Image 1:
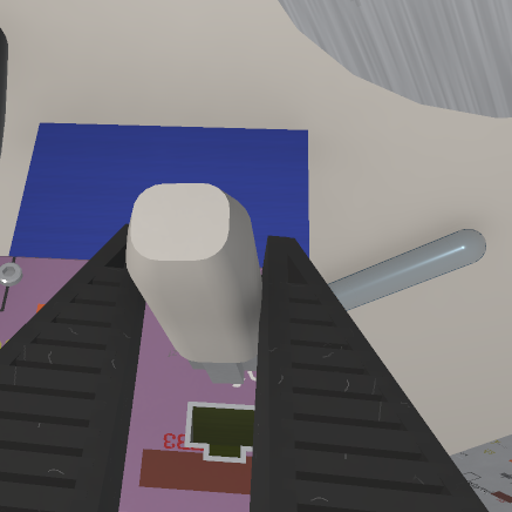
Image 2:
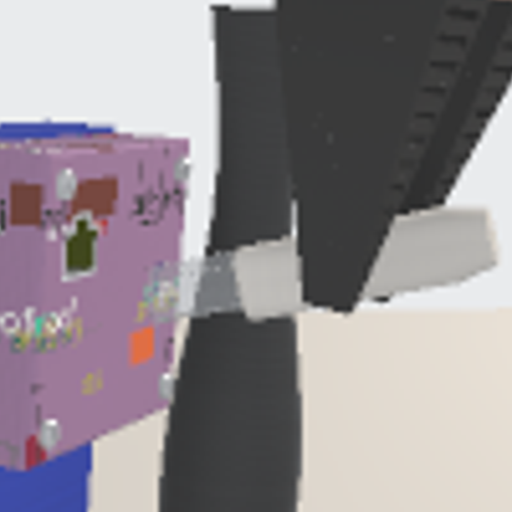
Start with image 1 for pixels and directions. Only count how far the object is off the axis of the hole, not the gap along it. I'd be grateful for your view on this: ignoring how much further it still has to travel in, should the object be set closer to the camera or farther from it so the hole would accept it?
closer
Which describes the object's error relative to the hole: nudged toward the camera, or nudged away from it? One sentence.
It's nudged away from the camera.
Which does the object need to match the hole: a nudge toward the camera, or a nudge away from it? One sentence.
It needs a nudge toward the camera.
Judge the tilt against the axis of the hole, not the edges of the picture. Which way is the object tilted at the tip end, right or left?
Right
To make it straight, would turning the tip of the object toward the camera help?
Yes
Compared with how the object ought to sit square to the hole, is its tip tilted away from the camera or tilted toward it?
Away from the camera
